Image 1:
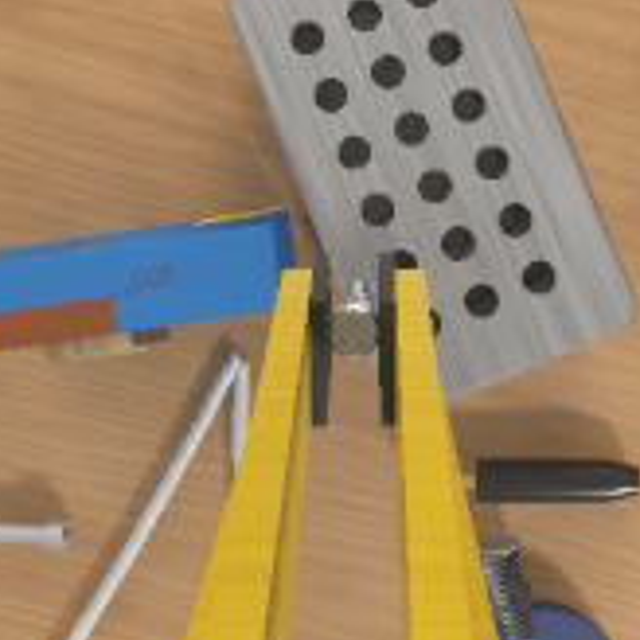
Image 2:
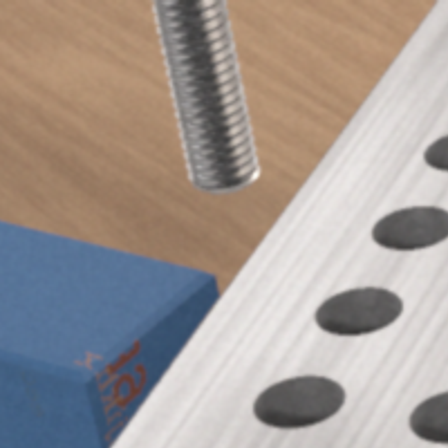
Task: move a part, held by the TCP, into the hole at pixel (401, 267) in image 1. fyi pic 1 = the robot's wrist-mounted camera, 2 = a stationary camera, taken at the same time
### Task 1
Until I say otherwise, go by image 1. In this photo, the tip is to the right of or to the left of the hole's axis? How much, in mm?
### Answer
7.5 mm left

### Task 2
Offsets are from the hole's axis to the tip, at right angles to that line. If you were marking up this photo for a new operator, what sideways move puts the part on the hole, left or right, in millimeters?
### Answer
Right, 7.5 mm

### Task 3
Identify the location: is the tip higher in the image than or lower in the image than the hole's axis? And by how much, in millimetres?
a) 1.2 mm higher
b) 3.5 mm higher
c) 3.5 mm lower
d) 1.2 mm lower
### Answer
c

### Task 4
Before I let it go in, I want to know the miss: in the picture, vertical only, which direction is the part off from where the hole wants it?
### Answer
Down

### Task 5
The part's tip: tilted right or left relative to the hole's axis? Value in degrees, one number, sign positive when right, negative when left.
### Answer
1

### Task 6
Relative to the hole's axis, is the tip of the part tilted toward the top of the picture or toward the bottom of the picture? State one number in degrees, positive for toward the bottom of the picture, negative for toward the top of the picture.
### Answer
1
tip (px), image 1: (360, 294)
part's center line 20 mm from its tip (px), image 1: (356, 313)
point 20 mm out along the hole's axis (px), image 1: (403, 283)
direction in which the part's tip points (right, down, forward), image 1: [0.01, 0.02, 1.00]
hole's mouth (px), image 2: (359, 311)
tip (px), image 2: (225, 178)
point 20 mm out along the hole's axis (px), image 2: (313, 60)
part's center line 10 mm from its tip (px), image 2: (198, 49)
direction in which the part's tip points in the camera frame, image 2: [0.12, 0.80, 0.59]
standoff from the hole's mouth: 10.6 mm
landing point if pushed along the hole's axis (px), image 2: (252, 305)
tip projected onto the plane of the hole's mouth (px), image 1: (360, 285)

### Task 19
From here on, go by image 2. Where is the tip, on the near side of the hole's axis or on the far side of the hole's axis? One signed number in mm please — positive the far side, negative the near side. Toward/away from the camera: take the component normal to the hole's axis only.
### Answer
3.5

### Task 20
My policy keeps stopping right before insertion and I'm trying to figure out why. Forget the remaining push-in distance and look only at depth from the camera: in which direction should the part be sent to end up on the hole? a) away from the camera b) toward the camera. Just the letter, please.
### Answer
b
